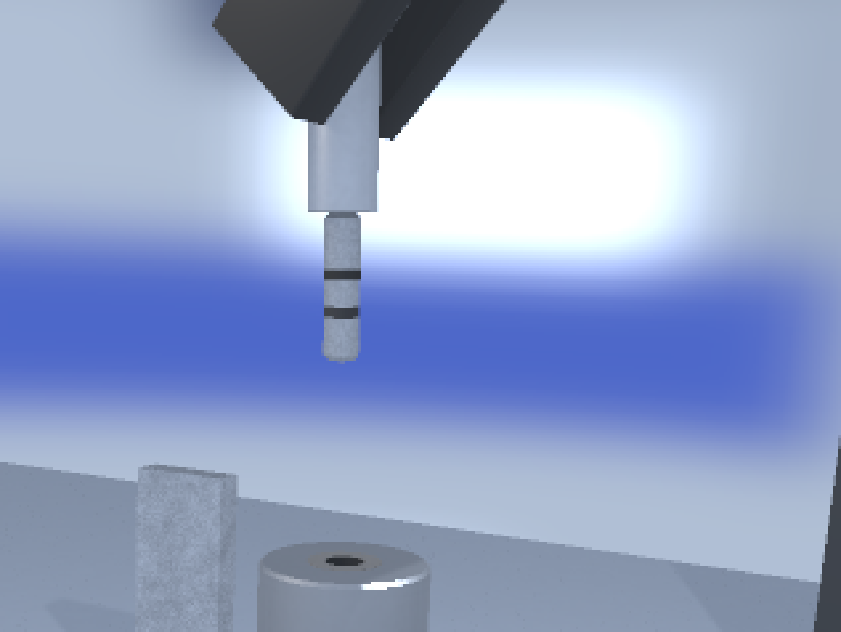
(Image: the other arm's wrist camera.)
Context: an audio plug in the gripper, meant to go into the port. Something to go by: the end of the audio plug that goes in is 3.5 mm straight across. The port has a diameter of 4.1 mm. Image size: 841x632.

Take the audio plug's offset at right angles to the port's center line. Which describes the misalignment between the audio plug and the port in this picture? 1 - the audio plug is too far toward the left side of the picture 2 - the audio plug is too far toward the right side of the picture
1
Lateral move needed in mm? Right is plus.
0.9 mm
